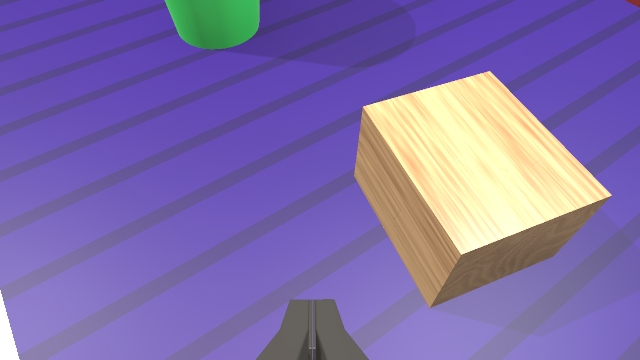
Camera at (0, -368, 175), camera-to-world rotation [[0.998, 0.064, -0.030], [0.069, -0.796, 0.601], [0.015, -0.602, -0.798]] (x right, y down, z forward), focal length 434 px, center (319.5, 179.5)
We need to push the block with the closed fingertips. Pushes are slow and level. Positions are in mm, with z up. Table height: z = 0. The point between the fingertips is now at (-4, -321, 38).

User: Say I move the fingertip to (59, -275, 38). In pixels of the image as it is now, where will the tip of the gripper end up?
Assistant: (488, 212)

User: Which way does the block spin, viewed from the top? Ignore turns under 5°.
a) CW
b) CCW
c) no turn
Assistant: b

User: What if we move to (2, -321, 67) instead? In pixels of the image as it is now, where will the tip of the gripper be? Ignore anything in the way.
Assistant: (335, 285)
